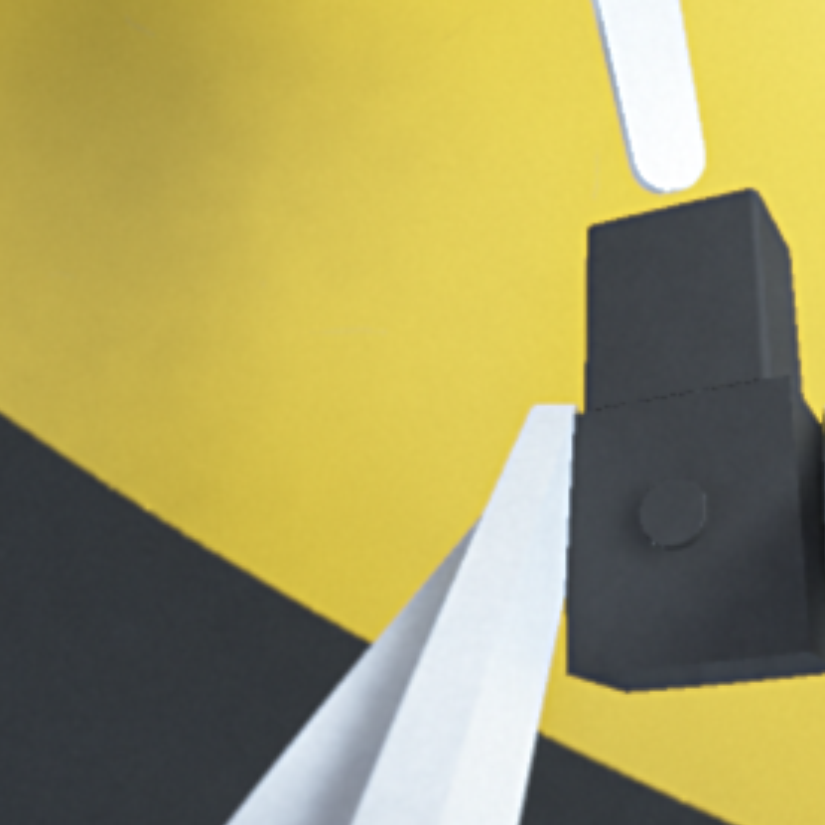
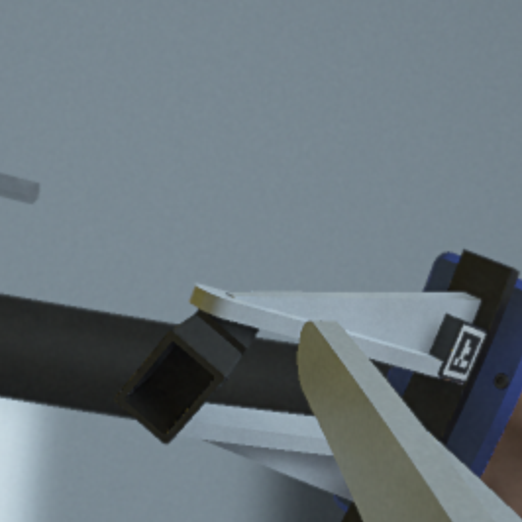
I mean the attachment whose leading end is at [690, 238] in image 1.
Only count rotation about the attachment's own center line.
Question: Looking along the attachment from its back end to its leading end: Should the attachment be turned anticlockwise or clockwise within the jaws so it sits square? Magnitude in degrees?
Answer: clockwise, 18°
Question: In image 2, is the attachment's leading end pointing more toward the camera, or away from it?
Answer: toward
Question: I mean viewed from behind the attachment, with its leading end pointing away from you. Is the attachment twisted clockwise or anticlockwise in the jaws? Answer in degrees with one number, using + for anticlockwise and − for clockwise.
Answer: 18
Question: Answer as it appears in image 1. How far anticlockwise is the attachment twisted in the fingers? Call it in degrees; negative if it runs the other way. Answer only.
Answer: 18
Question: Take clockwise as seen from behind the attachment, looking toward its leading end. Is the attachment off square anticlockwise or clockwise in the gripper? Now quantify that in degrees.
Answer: anticlockwise, 18°
